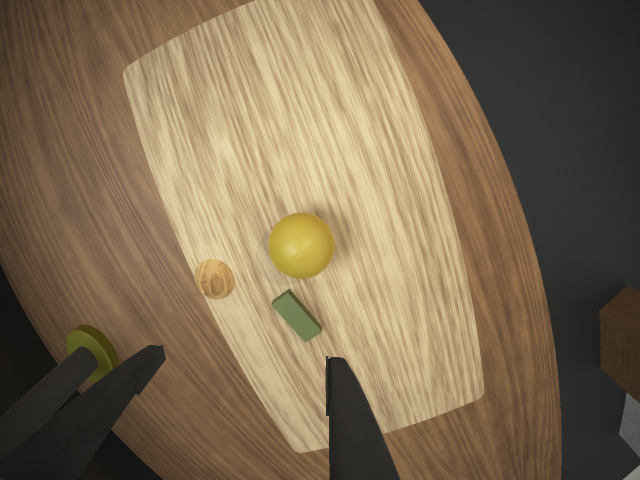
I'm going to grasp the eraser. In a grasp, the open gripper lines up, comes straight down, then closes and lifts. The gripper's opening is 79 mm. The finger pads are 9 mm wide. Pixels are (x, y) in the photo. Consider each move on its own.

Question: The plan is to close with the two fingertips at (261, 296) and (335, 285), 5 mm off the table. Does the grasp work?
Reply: No

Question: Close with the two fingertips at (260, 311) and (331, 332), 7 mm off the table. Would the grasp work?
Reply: Yes

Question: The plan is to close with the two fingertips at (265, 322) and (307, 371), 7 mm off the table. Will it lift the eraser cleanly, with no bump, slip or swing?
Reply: No

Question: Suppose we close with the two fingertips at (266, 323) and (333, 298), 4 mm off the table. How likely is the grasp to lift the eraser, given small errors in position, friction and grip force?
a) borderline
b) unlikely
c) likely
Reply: c

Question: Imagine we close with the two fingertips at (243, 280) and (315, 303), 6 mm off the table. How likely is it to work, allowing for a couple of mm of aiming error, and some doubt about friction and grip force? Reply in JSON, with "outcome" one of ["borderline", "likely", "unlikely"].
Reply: {"outcome": "unlikely"}

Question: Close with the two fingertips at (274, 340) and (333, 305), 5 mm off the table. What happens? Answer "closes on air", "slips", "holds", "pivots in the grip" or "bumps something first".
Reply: holds
